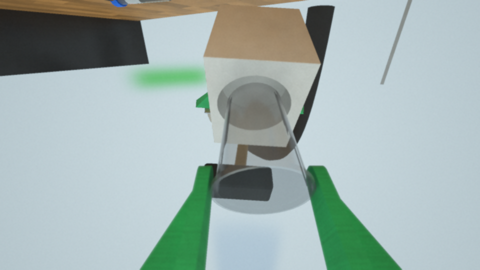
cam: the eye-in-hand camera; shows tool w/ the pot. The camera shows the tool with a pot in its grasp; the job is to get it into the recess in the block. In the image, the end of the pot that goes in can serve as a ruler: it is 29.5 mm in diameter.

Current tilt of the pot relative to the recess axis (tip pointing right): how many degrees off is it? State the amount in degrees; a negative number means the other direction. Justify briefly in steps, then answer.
Tip at (254, 106)
50 mm back along its center line: (261, 194)
If it were straight, that would be at (253, 199)
The difference has a component of 8.0 px right
At about 2.75 px/mm, that's 8.0 / 2.75 = 2.9 mm
Its rear end leans asin(2.9 / 50) = 3° that way, so its tip points left
Final answer: -3
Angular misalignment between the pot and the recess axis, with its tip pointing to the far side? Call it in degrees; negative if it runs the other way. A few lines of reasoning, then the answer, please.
If it were straight, the pot would be seen about 44° from end-on
It's seen about 38° from end-on
Its rear end leans 44 - 38 = 6° to the near side, so its tip points to the far side
Final answer: 6
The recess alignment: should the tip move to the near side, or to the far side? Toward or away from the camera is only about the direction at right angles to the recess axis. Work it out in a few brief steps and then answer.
Tip at (254, 106), recess at (253, 107)
Gap along the axis ≈ 3.0 mm
Pushed straight in, it lands at (254, 103)
Its miss has a component of 4.2 px to the near side
Scale that way ≈ 1.33 px/mm
Offset = 4.2 / 1.33 = 3.2 mm
Final answer: Far side
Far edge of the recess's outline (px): (253, 130)
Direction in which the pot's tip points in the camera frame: [0.00, -0.73, 0.69]
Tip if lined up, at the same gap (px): (253, 111)
